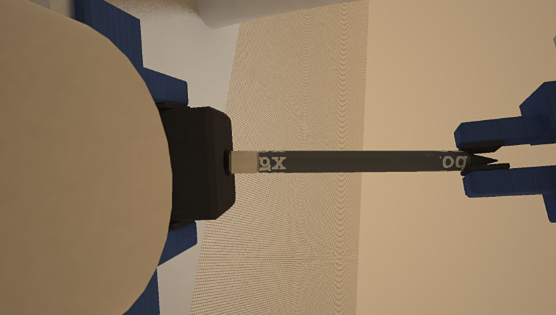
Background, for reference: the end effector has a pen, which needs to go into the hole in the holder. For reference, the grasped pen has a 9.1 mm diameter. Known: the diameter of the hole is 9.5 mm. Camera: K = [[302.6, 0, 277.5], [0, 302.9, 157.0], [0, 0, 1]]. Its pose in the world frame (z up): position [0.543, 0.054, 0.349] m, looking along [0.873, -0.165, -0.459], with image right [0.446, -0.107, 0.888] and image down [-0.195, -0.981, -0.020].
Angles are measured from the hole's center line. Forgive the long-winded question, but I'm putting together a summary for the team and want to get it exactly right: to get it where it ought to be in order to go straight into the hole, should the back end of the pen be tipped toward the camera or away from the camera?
Toward

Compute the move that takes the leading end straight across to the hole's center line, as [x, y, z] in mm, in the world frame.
[0.1, -0.1, -0.1]

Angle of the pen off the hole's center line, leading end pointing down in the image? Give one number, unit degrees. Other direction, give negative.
-3

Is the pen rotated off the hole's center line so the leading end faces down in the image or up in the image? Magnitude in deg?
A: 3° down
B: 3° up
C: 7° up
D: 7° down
B

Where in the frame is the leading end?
(229, 162)

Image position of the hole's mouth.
(227, 162)

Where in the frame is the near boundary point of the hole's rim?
(223, 162)

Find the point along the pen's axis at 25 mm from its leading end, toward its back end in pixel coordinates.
(291, 161)

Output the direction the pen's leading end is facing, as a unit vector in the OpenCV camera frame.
[-0.99, 0.00, -0.12]

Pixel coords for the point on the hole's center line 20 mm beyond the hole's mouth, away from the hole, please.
(277, 159)

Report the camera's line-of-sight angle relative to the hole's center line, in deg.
75°

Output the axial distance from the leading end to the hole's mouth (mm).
0.9 mm

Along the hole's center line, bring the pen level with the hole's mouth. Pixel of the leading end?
(226, 162)
